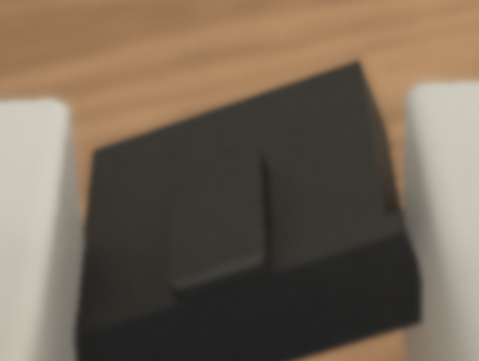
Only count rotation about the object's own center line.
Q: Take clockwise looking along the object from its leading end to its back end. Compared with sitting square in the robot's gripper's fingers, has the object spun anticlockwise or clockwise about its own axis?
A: Clockwise
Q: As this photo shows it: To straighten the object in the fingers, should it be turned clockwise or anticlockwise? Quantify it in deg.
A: Clockwise, 19°
